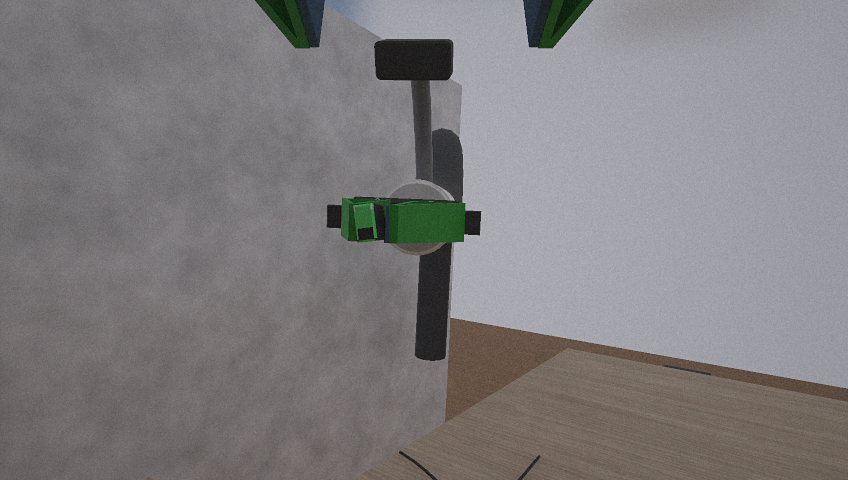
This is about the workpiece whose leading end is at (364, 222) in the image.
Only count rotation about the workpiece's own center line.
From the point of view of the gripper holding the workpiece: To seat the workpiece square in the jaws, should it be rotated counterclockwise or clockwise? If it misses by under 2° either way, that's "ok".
counterclockwise
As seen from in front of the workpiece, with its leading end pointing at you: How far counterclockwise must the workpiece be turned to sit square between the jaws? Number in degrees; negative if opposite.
-10
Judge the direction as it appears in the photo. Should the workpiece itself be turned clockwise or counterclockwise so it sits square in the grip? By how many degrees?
10° clockwise
